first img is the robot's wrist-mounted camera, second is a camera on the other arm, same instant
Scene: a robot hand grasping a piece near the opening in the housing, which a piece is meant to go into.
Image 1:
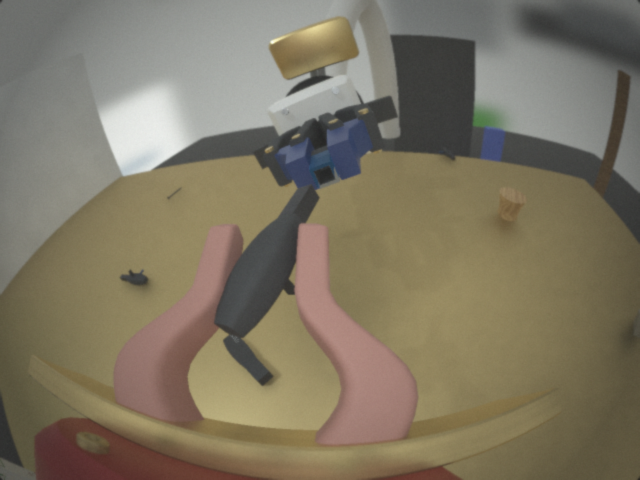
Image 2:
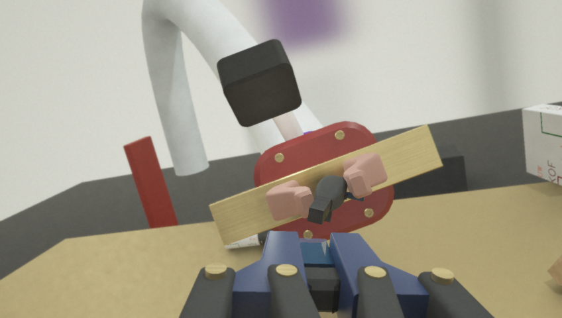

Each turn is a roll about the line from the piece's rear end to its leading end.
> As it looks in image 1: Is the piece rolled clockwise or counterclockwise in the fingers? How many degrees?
counterclockwise, 30 deg
